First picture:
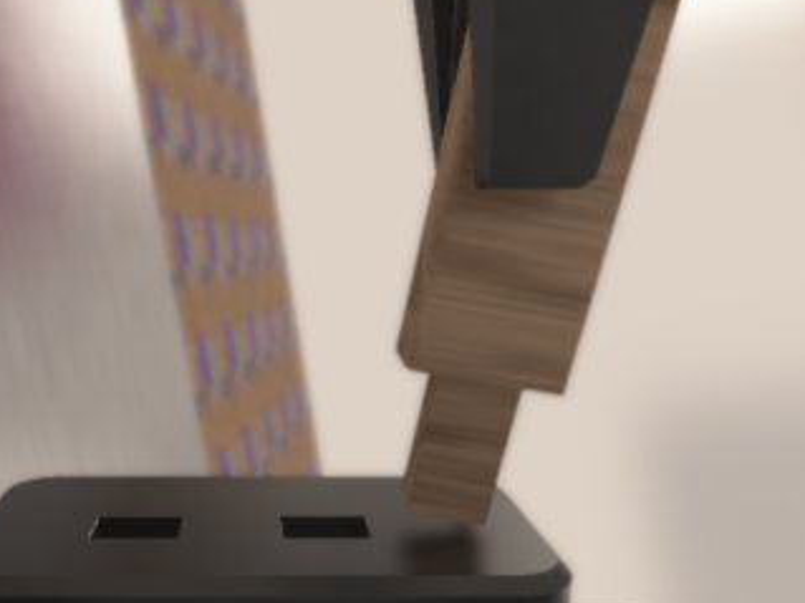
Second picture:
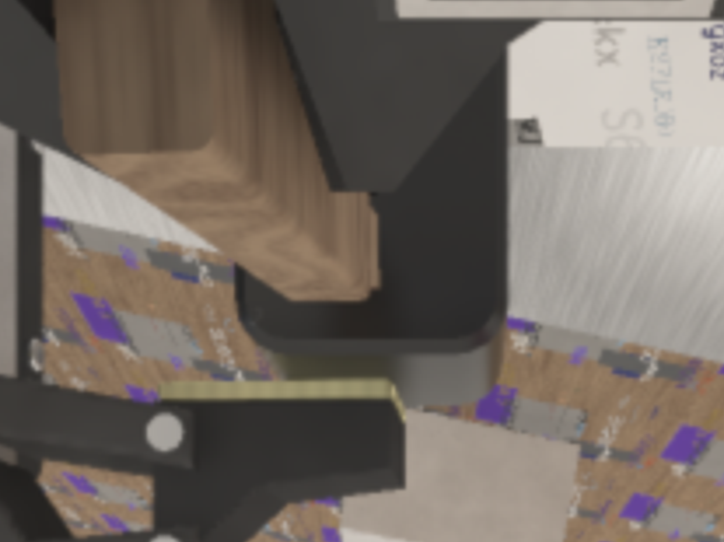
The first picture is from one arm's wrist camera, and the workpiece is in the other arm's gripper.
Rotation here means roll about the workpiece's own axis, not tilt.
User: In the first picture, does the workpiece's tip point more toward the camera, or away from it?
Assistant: away
